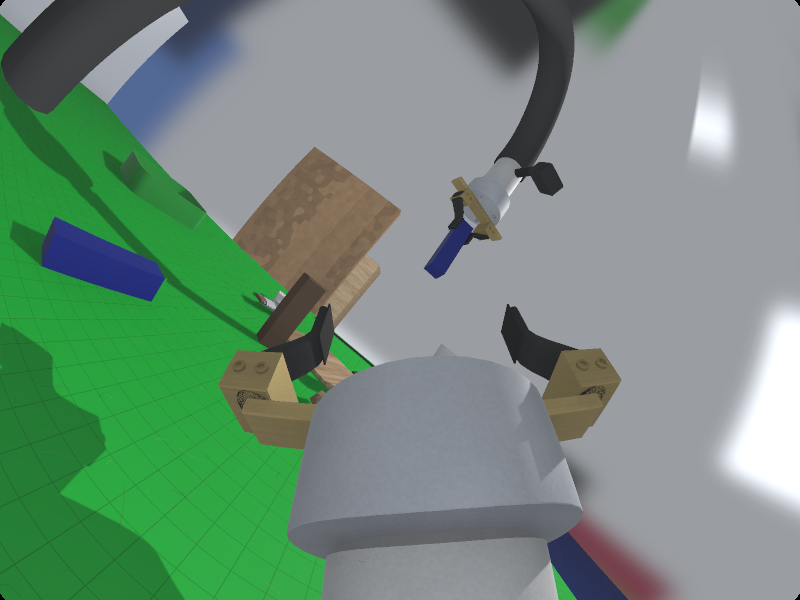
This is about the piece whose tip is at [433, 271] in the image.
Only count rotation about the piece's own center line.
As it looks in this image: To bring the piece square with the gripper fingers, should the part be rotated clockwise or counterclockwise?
Clockwise

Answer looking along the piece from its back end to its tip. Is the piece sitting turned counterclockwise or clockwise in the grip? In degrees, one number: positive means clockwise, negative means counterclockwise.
15

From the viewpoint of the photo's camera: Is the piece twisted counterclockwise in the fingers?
Yes
